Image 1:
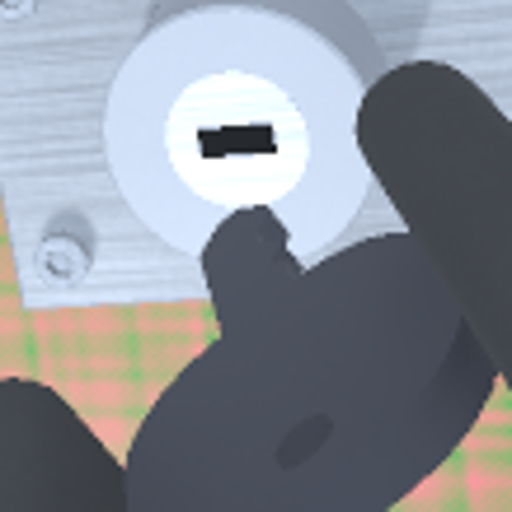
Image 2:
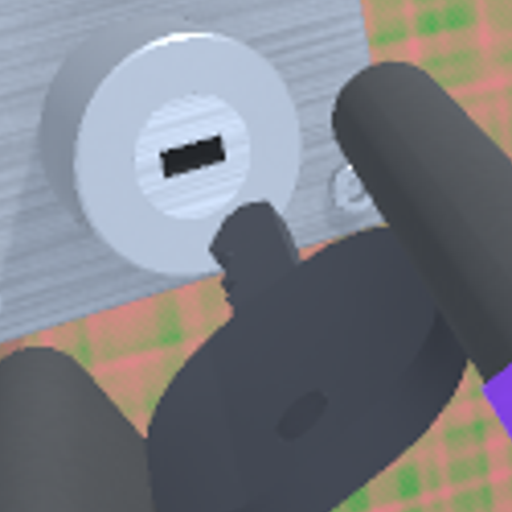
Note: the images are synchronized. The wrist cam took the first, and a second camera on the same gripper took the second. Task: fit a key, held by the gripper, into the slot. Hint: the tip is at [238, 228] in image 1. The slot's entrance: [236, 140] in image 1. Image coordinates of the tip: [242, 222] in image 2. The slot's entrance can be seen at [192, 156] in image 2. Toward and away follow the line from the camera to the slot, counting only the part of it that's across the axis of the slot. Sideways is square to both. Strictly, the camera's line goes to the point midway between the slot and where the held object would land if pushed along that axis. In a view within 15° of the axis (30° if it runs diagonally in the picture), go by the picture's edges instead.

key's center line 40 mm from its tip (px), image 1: [330, 486]
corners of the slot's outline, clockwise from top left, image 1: [196, 128], [272, 122], [277, 152], [201, 158]
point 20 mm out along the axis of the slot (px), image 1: [194, 232]
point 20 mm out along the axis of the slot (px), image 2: [277, 209]
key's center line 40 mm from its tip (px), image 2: [326, 455]
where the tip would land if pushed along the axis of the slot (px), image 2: [160, 167]
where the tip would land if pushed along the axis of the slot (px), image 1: [276, 135]
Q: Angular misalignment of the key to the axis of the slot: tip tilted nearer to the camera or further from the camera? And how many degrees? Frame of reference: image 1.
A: further, 10 deg
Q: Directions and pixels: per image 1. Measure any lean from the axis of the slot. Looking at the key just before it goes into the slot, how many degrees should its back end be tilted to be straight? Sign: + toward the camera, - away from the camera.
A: -10°
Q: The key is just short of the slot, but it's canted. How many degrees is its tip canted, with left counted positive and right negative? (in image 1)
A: +14°
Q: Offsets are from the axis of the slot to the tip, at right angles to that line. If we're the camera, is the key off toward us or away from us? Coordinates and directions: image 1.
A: toward us
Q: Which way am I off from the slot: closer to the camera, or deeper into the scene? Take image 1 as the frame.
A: Closer to the camera.
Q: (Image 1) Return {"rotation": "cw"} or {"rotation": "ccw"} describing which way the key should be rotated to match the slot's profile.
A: {"rotation": "cw"}
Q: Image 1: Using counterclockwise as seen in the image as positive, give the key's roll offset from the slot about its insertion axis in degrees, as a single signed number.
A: 29
